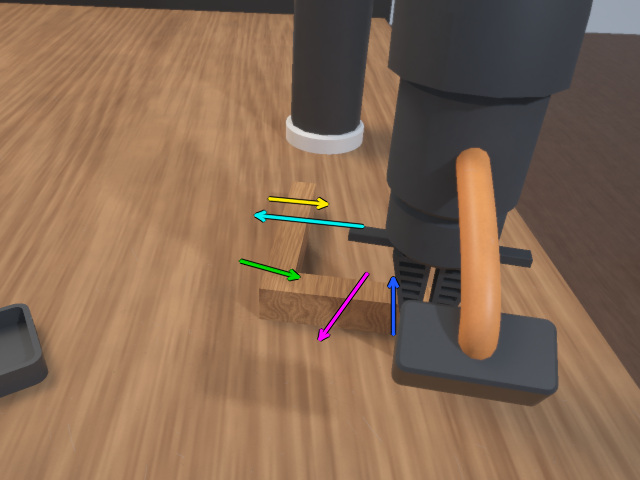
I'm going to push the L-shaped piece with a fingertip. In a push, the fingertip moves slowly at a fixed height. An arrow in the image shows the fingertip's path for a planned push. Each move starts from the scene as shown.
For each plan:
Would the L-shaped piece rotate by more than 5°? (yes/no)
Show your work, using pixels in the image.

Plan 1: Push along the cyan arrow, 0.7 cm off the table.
Center of mass: [322, 267]
Path: [362, 226] to [256, 215]
Looking along the push, its line passes 7.3 cm right of the center of mass.
Pushing on the right turns it counterclockwise.
Answer: yes

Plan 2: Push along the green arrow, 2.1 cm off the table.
Center of mass: [322, 267]
Path: [241, 261] to [297, 276]
Looking along the push, its line passes 2.6 cm right of the center of mass.
Pushing on the right turns it counterclockwise.
Answer: yes

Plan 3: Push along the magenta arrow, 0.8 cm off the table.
Center of mass: [322, 267]
Path: [367, 273] to [320, 339]
Looking along the push, its line passes 2.9 cm left of the center of mass.
Pushing on the left turns it clockwise.
Answer: yes

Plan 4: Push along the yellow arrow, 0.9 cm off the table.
Center of mass: [322, 267]
Path: [269, 198] to [326, 204]
Looking along the push, its line passes 10.0 cm left of the center of mass.
Pushing on the left turns it clockwise.
Answer: yes
